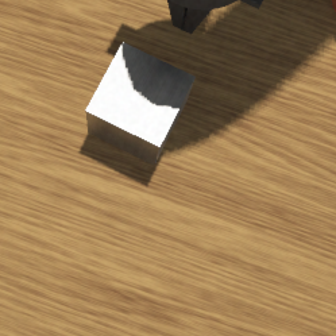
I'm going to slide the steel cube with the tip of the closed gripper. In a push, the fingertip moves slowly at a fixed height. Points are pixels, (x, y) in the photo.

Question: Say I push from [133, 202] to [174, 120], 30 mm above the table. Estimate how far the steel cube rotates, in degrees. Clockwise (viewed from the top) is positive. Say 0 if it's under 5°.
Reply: -32
